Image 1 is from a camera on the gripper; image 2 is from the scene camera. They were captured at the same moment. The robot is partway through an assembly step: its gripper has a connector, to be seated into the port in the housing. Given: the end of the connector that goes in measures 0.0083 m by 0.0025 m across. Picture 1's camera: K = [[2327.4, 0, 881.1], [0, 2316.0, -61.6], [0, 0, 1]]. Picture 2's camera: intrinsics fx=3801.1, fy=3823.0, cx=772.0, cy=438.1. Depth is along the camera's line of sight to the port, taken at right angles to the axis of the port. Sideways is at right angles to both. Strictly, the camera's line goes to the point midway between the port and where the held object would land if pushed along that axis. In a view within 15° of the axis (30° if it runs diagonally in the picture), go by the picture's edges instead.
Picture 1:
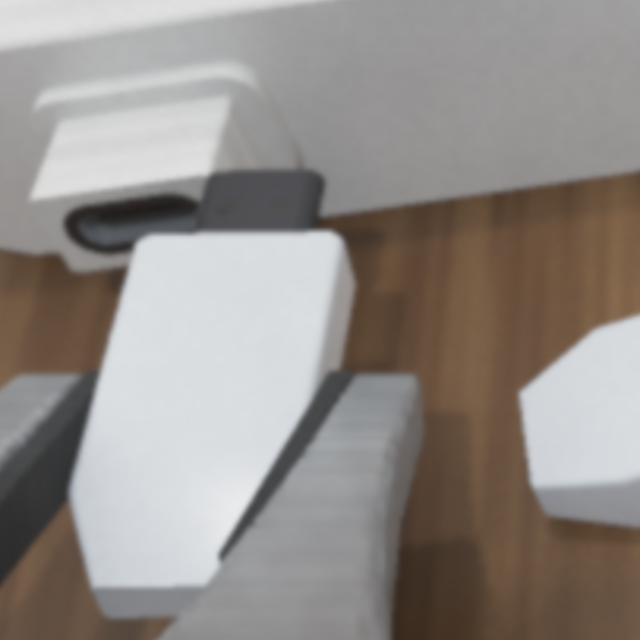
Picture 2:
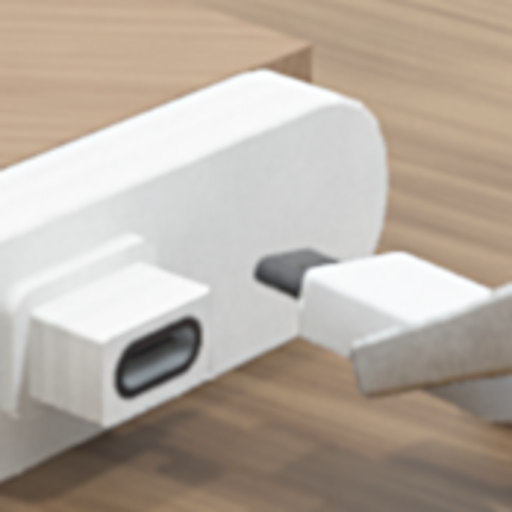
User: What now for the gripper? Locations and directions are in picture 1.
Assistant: Swing the connector's rear end 2.2° left and 3.0° closer to the camera, pivoting on its tip. Twist it 11.4° counterclockwise, as seen from its rear end. Shift the connector 7.5 mm left and 11.3 mm farther from the camera. Then slide it straight in.
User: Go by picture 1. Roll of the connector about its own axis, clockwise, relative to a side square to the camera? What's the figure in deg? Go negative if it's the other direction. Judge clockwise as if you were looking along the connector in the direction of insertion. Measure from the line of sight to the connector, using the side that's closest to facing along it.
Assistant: -18.7
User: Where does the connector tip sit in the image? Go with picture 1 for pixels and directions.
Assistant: (266, 178)
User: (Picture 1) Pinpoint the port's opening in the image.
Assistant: (138, 224)
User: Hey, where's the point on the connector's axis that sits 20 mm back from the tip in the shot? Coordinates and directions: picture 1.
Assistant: (211, 421)
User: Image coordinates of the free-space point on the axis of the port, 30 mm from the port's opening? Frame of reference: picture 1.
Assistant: (22, 577)
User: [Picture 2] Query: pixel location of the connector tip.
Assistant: (281, 264)
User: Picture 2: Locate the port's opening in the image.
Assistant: (158, 357)
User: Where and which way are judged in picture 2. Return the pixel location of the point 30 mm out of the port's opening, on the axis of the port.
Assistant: (445, 468)
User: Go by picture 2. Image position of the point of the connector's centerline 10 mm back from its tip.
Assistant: (374, 304)
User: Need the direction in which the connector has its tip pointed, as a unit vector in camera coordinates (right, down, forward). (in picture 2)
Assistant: [-0.83, -0.36, 0.42]
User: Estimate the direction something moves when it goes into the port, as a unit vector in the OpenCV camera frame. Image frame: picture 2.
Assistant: [-0.84, -0.30, 0.45]
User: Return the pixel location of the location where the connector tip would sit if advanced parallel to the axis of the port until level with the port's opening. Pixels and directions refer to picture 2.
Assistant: (256, 255)
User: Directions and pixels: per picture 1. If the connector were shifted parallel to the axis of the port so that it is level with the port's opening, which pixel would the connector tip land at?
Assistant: (274, 150)
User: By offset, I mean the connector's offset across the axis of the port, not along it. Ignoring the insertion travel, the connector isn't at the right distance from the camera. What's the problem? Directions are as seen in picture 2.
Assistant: It's too far from the camera.
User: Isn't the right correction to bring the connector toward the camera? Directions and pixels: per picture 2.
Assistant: Yes
